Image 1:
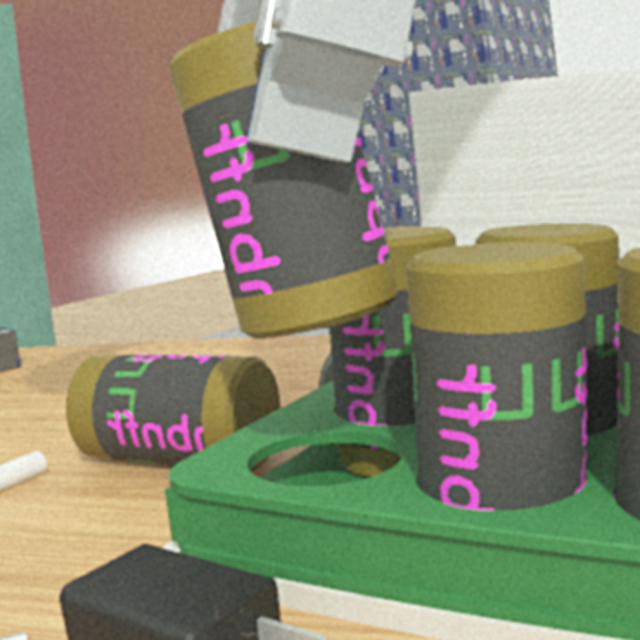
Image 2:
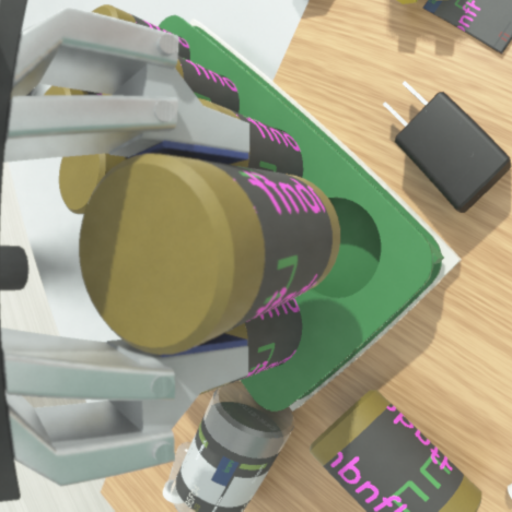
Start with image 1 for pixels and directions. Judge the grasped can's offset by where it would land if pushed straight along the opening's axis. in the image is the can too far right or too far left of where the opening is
too far right
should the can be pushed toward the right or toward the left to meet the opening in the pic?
toward the left
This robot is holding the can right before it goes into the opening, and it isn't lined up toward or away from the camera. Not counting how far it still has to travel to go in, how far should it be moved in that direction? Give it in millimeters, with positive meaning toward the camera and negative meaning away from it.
-3.9 mm
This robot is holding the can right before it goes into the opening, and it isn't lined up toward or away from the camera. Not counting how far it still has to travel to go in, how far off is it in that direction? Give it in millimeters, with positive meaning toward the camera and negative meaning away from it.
+3.9 mm
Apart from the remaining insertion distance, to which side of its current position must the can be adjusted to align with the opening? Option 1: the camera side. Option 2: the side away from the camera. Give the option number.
2
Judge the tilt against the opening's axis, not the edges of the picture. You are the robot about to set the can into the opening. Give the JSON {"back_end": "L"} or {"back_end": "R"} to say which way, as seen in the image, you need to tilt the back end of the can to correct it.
{"back_end": "R"}
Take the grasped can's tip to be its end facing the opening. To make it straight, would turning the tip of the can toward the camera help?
No
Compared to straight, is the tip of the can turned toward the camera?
Yes
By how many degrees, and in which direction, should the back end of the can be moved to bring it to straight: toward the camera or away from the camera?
3°, toward the camera
